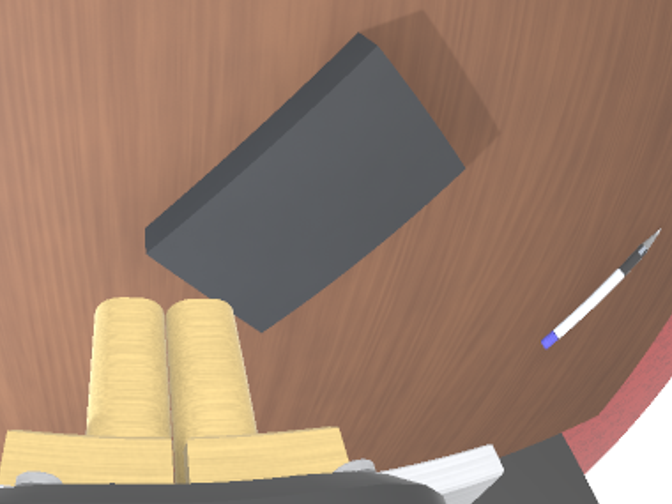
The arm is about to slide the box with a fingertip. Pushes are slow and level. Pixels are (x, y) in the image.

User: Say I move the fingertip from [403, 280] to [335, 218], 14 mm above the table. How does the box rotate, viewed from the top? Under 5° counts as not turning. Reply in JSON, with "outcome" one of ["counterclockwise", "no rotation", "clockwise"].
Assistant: {"outcome": "no rotation"}
